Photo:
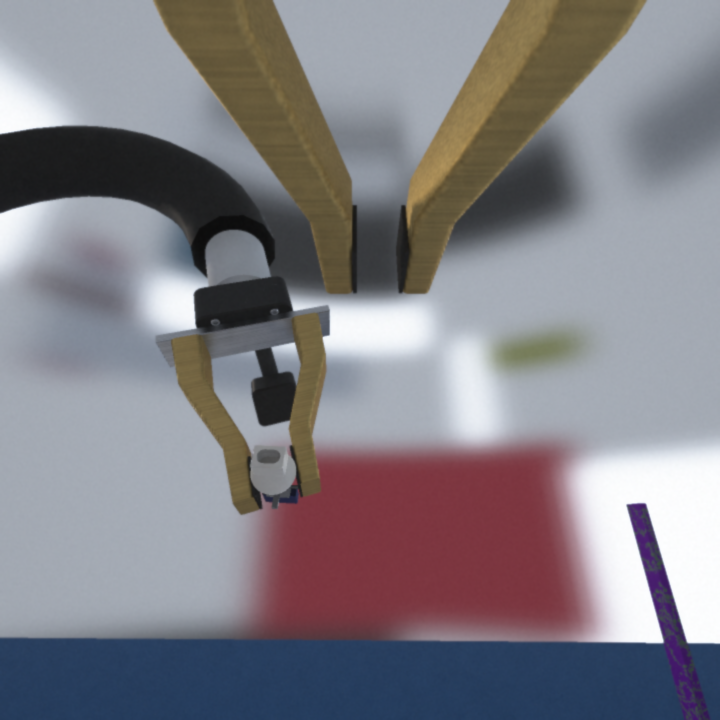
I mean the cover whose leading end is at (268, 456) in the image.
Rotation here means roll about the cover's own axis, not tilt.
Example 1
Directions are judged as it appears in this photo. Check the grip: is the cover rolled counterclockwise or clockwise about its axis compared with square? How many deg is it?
20° clockwise

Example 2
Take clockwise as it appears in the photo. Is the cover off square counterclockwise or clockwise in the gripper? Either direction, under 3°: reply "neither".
clockwise

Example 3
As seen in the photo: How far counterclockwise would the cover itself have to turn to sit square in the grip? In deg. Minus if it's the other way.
+20

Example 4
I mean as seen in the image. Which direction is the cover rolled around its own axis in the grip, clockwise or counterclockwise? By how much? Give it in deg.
20° clockwise

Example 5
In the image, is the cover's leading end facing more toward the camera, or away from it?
toward
